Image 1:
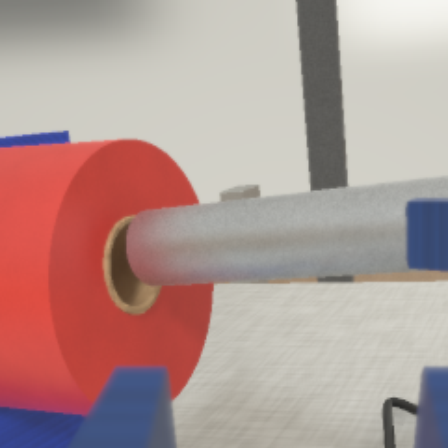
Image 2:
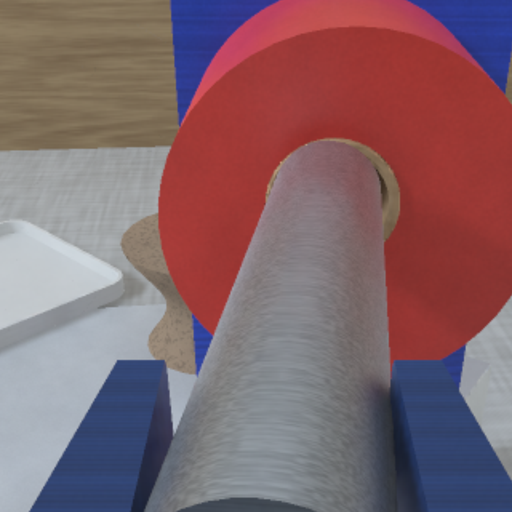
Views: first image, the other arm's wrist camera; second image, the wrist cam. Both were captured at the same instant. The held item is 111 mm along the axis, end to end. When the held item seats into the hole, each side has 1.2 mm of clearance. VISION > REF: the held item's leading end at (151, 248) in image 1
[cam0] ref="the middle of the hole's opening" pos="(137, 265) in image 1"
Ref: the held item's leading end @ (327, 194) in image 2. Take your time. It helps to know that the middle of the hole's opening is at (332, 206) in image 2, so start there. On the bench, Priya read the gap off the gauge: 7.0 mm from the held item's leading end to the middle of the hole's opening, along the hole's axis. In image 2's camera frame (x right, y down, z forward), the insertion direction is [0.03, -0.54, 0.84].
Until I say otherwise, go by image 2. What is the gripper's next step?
Swing the held item's tail end 4 degrees to the right and 5 degrees further from the camera, pivoting on its tip. Shift the held item 0.9 mm to the right and 5.6 mm further from the camera. Then push it straight in.

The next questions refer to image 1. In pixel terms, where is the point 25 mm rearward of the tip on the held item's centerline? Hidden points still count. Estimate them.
(222, 242)

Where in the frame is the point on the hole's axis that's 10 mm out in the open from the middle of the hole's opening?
(165, 265)

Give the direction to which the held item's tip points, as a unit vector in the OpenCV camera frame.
[-0.87, 0.00, 0.50]

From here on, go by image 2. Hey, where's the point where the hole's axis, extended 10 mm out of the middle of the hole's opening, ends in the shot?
(334, 225)

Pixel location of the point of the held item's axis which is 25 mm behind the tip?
(320, 235)

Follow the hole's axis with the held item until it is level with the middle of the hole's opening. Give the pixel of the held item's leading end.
(326, 182)

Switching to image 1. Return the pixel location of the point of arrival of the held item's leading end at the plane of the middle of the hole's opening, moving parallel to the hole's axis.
(131, 248)

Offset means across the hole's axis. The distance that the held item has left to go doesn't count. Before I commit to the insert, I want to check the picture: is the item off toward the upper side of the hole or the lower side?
It's off toward the upper side in the picture.
